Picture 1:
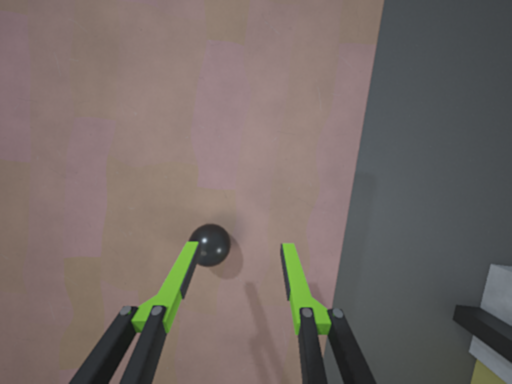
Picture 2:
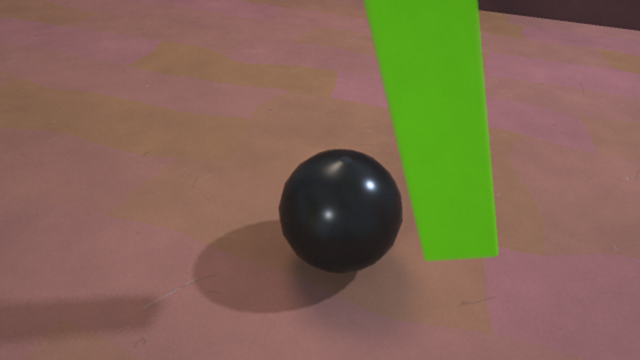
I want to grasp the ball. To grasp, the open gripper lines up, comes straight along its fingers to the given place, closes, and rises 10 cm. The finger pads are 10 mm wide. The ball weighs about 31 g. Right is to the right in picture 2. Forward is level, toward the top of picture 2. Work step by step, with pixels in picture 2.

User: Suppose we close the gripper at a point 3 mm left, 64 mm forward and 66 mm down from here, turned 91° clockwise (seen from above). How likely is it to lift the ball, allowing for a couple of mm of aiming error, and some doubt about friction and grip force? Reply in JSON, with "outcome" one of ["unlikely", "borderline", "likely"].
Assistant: Open fingertips: (297, 169) and (438, 192)
Their height above the table: 22 mm
Way in: clear.
The fingers overlap it by 8 mm from their tips.
They only catch its edge, so the first finger pushes it aside.
Answer: {"outcome": "unlikely"}
